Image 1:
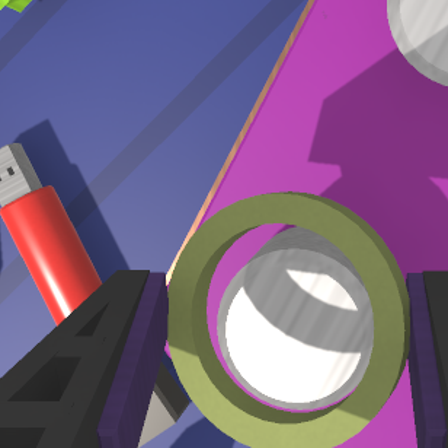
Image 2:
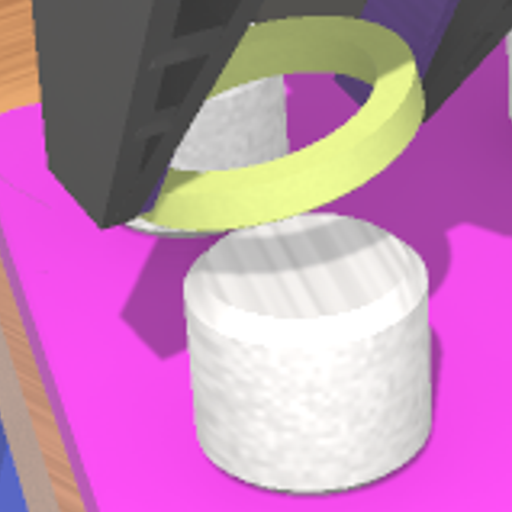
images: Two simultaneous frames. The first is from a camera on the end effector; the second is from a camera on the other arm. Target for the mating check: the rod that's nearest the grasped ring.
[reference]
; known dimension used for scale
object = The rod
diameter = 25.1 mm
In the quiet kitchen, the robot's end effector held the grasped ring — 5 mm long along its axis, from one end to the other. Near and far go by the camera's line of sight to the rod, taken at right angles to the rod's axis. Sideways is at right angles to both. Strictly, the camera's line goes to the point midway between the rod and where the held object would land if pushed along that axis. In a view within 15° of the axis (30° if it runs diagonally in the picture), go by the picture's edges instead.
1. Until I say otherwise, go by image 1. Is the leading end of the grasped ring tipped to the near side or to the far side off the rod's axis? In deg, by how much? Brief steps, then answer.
Leading end at x=291, y=315
10 mm back along its center line: x=262, y=332
If it were straight, that would be at x=276, y=341
The difference has a component of 0.7 px to the near side
At about 7.83 px/mm, that's 0.7 / 7.83 = 0.1 mm
Its tail end leans asin(0.1 / 10) = 1° that way, so its leading end points to the far side
Answer: Far side, 1°
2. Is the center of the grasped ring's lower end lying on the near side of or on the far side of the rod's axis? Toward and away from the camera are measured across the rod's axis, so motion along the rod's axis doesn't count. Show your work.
Image 1: leading end at x=291, y=315, rod at x=293, y=334
Image 2: leading end at x=265, y=138, rod at x=304, y=264
Let g be the gap along the axis, d the offset away from image 1's camera, and s the offset to the right in image 1
s ≈ -1.6 mm
In image 1 it looks -2.0 mm out along the axis: 0.38 g + 0.92 d + 0.02 s = -2.0
In image 2 it looks 13.1 mm out along the axis: 0.86 g - 0.5 d + 0.12 s = 13.1
Solving: g = 11.5 mm, d = -6.9 mm
Answer: Near side
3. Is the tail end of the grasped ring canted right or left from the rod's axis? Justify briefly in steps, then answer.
Leading end at x=291, y=315
10 mm back along its center line: x=262, y=332
If it were straight, that would be at x=276, y=341
The difference has a component of 16.7 px left
At about 8.14 px/mm, that's 16.7 / 8.14 = 2.1 mm
Its tail end leans asin(2.1 / 10) = 12° that way, so its leading end points right
Answer: Left
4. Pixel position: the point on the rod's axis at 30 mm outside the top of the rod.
x=244, y=427
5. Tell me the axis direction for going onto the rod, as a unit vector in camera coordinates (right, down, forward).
[0.12, -0.05, 0.99]
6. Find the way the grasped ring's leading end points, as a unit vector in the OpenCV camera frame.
[0.30, 0.06, 0.95]
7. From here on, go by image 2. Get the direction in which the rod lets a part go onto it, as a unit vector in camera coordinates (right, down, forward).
[0.07, 0.87, 0.49]
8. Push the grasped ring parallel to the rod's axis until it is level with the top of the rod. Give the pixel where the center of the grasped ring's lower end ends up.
x=272, y=235
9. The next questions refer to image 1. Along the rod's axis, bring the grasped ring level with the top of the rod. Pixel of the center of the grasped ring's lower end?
x=306, y=290
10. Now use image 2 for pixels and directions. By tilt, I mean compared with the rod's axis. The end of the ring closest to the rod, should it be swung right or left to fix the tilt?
It should be swung left.
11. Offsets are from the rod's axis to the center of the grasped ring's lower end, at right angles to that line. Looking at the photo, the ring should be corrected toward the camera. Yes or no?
Yes
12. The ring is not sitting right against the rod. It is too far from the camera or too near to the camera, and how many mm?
Too far from the camera, by 6.3 mm.
